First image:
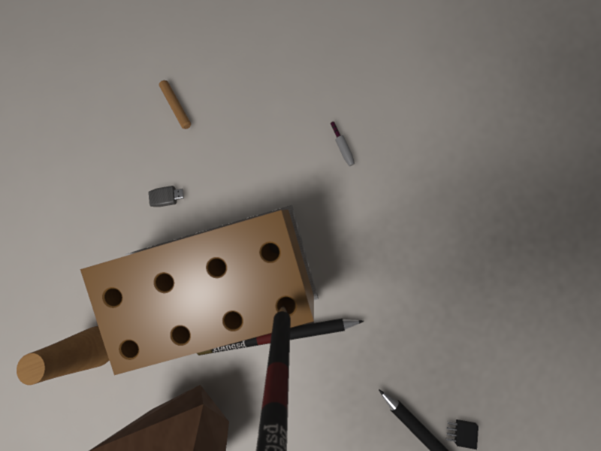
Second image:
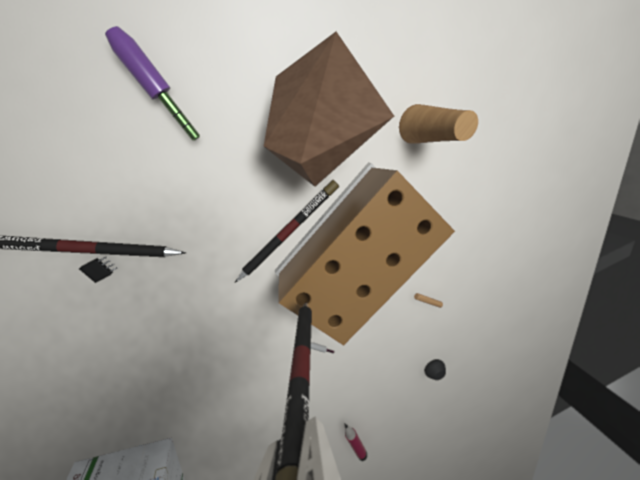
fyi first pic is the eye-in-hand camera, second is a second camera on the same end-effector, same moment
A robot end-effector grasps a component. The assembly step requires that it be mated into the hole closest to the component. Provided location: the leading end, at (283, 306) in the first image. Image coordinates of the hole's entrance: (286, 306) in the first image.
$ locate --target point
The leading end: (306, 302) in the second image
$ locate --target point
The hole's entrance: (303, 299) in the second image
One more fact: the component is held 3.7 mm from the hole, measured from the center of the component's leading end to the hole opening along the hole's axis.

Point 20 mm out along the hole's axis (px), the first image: (282, 318)
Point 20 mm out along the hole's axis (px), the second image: (306, 315)
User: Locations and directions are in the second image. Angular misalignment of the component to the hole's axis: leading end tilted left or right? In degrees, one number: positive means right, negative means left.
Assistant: 7
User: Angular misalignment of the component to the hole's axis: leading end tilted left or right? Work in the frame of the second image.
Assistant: Right
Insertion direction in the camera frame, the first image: [0.04, -0.06, 1.00]
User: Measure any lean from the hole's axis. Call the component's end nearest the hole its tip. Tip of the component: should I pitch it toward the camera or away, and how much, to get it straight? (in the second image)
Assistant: Toward, 7°
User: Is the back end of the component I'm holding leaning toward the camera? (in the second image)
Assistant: Yes.
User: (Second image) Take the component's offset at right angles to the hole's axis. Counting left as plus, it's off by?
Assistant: -1.7 mm
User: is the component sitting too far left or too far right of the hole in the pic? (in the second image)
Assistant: too far right
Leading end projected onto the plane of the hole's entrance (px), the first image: (283, 304)
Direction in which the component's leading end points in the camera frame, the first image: [-0.01, -0.21, 0.98]
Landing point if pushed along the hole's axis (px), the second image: (305, 299)
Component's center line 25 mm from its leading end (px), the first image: (281, 330)
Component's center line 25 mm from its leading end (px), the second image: (304, 320)
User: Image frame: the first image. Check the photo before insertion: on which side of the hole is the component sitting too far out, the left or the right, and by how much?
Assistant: The left, 1.6 mm
